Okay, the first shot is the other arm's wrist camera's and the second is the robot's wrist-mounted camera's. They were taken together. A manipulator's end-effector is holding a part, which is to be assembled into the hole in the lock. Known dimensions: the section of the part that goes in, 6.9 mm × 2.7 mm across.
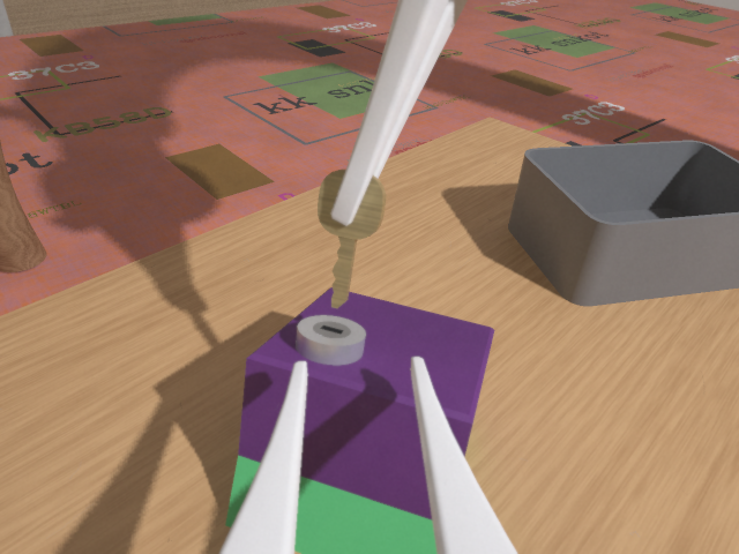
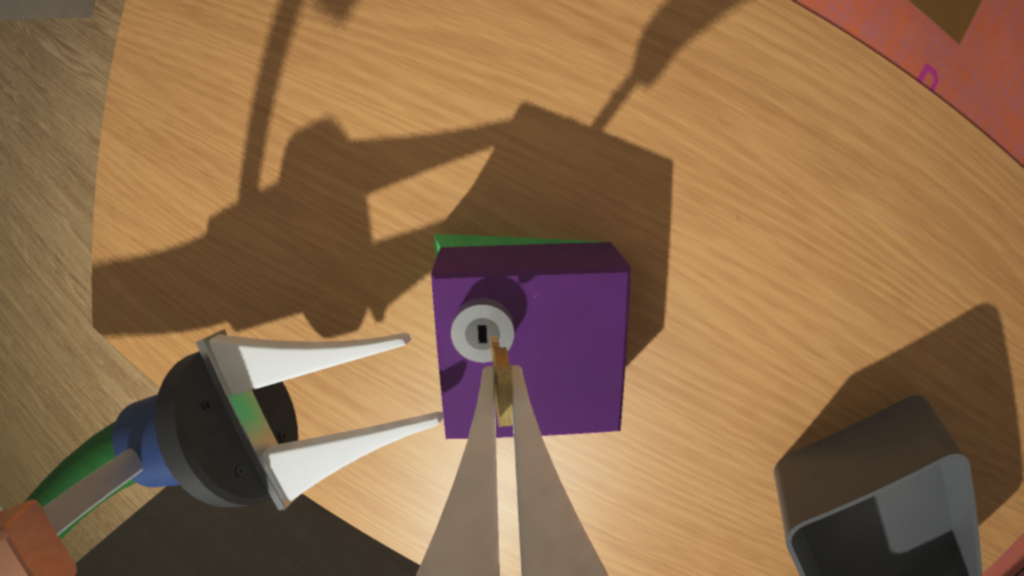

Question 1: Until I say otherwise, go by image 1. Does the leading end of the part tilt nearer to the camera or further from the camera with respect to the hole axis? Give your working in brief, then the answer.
Leading end at [335, 306]
20 mm back along its center line: [344, 250]
If it were straight, that would be at [343, 251]
The difference has a component of 1.2 px further from the camera
At about 0.89 px/mm, that's 1.2 / 0.89 = 1.3 mm
Its rear end leans asin(1.3 / 20) = 4° that way, so its leading end points nearer to the camera
Answer: nearer
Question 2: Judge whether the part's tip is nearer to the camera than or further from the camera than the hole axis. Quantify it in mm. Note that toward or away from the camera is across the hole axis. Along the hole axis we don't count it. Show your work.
Image 1: leading end at [335, 306], hole at [331, 329]
Image 2: leading end at [493, 338], hole at [482, 334]
Let g be the gap along the axis, d the offset away from image 1's camera, and s the offset to the right in image 1
s ≈ 0.2 mm
In image 1 it looks 7.8 mm out along the axis: 0.91 g + 0.42 d = 7.8
In image 2 it looks 4.1 mm across the axis (right is positive): 0.93 d + 0.37 s = 4.1
Solving: g = 6.6 mm, d = 4.3 mm
Answer: 4.3 mm further
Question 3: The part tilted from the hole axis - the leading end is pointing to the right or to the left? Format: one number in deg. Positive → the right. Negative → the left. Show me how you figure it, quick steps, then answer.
Leading end at [335, 306]
20 mm back along its center line: [344, 250]
If it were straight, that would be at [343, 251]
The difference has a component of 0.7 px to the right
At about 3.04 px/mm, that's 0.7 / 3.04 = 0.2 mm
Its rear end leans asin(0.2 / 20) = 1° that way, so its leading end points to the left
Answer: -1
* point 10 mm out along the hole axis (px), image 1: [335, 302]
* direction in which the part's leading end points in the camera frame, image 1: [-0.16, 0.95, 0.26]
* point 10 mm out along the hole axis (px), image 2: [482, 345]
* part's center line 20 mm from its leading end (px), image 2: [498, 363]
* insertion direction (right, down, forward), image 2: [-0.04, -0.32, 0.95]
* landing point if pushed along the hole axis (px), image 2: [493, 331]
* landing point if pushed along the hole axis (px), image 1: [333, 324]
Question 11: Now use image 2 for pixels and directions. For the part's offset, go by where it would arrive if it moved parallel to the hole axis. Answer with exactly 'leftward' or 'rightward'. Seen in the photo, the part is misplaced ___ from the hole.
rightward
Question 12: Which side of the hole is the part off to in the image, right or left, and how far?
Right, 4.1 mm
